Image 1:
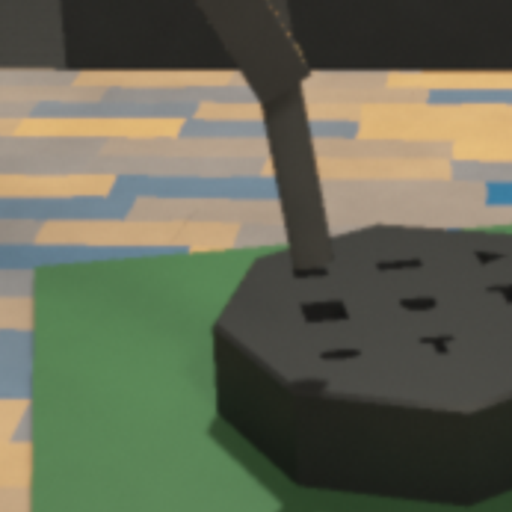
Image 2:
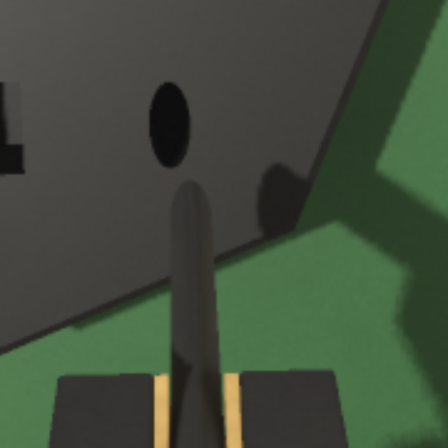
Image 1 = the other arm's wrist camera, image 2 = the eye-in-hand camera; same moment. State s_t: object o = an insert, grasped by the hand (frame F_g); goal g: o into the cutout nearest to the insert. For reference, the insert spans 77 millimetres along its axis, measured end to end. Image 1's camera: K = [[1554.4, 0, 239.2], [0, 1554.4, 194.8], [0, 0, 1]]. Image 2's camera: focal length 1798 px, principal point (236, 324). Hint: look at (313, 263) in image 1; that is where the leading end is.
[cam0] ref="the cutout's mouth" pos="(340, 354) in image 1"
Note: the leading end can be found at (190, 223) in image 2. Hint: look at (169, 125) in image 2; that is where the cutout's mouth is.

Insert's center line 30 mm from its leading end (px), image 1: (288, 131)
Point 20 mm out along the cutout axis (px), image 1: (338, 270)
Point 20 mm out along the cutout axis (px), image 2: (168, 160)
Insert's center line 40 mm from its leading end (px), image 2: (196, 418)
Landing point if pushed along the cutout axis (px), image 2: (190, 176)
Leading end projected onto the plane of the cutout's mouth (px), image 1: (316, 361)
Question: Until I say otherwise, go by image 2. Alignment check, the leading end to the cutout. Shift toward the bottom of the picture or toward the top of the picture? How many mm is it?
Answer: Up, 5.5 mm
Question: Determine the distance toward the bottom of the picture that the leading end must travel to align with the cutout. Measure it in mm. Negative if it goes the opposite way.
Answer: -5.5
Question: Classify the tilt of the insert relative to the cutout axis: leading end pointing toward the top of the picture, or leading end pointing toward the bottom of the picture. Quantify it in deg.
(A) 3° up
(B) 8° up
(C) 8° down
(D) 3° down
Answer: B
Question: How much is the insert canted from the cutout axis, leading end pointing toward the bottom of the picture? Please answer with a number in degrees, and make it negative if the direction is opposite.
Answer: -8
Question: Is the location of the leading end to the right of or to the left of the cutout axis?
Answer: Right
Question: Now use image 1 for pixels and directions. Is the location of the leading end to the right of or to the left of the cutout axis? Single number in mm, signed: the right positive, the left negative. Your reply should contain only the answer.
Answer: -5.1
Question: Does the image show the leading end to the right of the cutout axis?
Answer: No
